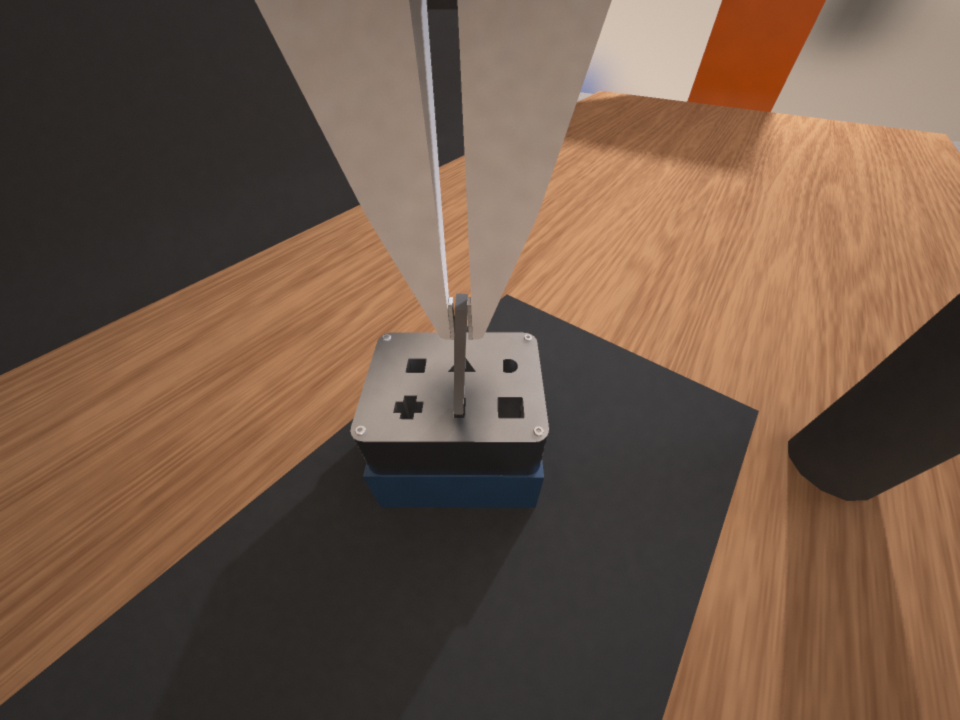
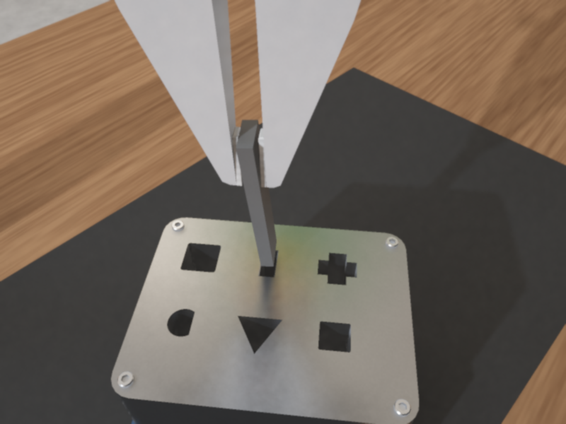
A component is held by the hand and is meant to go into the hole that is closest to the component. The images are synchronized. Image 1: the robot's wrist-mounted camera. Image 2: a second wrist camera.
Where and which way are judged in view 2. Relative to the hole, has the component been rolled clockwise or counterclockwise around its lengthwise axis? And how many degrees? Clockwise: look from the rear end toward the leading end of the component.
0°
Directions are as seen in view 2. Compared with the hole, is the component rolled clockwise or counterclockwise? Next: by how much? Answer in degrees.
0°
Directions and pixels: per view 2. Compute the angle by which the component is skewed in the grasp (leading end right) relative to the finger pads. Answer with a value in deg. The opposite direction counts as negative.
4
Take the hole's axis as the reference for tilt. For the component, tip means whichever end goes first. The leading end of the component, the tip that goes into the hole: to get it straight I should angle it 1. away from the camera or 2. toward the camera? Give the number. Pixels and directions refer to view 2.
2
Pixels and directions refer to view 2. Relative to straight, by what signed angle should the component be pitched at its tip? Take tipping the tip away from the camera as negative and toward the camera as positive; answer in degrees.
+5°
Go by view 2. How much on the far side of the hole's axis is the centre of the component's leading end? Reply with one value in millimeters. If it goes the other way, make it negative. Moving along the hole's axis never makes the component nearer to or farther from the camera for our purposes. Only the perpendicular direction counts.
1.6
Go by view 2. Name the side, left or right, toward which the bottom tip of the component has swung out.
right
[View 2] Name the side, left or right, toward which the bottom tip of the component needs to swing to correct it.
left
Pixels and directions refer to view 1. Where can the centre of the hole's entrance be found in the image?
(459, 407)
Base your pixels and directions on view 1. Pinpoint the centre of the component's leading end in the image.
(458, 405)
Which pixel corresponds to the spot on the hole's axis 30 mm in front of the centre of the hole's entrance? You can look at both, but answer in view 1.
(456, 369)
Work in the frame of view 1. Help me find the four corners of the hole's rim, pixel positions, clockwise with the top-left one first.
(454, 397), (465, 397), (464, 417), (453, 417)
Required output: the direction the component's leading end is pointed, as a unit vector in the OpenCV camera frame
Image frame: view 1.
[-0.07, 0.75, 0.66]
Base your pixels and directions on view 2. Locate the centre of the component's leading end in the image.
(269, 253)
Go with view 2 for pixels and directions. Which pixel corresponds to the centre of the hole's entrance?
(268, 262)
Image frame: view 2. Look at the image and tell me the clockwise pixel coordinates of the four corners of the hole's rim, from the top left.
(263, 249), (277, 250), (274, 276), (259, 275)
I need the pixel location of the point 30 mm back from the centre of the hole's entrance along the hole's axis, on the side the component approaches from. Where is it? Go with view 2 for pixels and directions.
(266, 210)
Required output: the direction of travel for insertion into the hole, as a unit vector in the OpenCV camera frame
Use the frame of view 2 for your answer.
[0.00, 0.68, 0.73]
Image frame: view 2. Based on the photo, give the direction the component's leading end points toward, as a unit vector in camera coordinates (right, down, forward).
[0.07, 0.61, 0.79]
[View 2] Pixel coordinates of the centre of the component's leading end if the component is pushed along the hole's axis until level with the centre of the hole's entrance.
(269, 259)
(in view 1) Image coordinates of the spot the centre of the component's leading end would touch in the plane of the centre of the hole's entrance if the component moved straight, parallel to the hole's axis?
(459, 409)
